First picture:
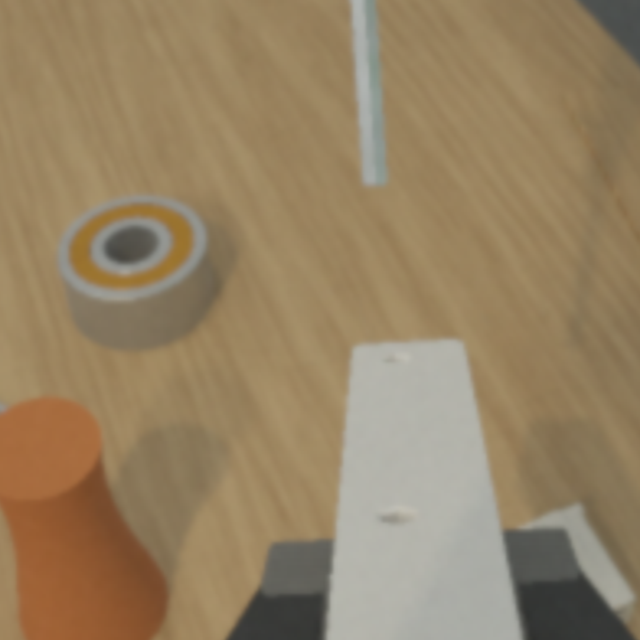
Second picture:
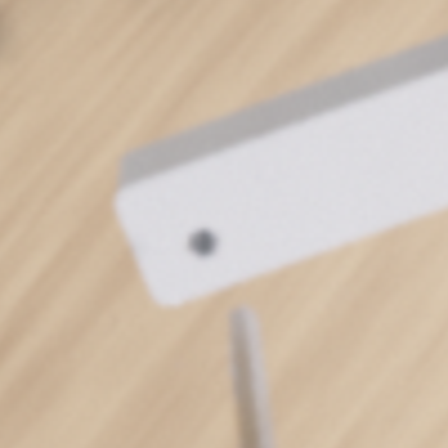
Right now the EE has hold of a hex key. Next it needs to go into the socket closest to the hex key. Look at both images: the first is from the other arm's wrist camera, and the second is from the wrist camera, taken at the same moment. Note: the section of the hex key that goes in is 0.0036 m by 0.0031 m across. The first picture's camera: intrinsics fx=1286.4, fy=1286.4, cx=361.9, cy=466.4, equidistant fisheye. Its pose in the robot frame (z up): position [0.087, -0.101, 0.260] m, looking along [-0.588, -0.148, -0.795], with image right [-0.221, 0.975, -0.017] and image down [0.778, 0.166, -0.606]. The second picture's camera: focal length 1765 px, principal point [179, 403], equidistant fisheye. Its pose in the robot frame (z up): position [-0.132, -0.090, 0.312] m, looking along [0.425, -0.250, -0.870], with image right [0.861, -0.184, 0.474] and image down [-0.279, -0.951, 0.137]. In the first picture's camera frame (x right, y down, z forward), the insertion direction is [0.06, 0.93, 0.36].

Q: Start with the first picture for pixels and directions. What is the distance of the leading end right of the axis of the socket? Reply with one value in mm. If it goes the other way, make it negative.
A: -1
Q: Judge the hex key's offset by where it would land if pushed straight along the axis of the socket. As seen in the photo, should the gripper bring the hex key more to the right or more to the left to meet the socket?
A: It should bring it more to the right.
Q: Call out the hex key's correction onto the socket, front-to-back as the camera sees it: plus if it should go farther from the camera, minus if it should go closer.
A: +4 mm
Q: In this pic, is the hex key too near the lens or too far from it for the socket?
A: Too near
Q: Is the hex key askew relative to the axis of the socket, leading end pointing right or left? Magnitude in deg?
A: 0.0°
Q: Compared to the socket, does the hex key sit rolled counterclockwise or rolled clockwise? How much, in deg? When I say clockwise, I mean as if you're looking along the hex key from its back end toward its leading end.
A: Hard to tell from this view: probably between 11.0° clockwise and 25.0° counterclockwise. A closer look or another angle would help.
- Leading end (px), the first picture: [375, 184]
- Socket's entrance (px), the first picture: [395, 358]
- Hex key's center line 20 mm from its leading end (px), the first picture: [365, 37]
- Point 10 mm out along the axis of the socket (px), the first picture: [391, 290]
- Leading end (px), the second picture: [242, 319]
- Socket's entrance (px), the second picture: [201, 244]
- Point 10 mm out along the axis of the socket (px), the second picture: [203, 272]
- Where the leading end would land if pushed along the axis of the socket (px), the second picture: [233, 242]
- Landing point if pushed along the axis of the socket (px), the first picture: [386, 366]
